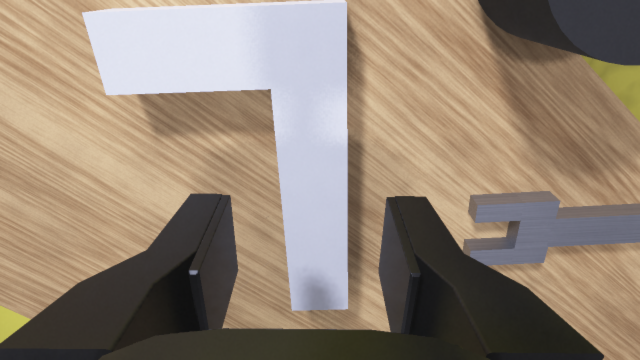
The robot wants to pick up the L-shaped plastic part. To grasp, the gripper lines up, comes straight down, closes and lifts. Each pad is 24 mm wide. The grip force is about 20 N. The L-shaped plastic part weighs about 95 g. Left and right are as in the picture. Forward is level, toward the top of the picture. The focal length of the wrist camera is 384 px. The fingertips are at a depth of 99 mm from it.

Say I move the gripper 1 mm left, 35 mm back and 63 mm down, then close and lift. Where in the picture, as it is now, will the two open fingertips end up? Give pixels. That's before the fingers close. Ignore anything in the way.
(267, 215) and (353, 216)

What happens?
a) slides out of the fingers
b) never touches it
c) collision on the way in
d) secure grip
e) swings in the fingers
d

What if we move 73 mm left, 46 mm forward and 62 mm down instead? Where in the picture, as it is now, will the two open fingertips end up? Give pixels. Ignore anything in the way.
(46, 21) and (155, 23)

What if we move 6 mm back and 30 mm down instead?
(254, 195) and (367, 196)
